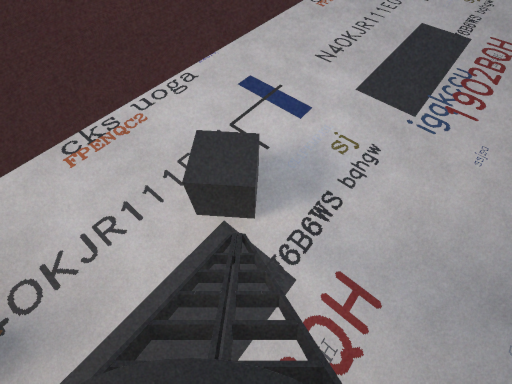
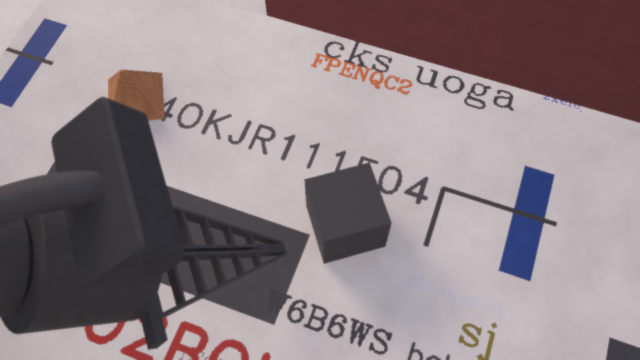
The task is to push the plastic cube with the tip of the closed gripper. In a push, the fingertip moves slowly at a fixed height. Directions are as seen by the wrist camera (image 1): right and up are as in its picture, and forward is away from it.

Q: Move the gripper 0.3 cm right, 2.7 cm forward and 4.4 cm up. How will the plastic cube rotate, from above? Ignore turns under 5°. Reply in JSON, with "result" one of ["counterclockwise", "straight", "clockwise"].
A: {"result": "counterclockwise"}
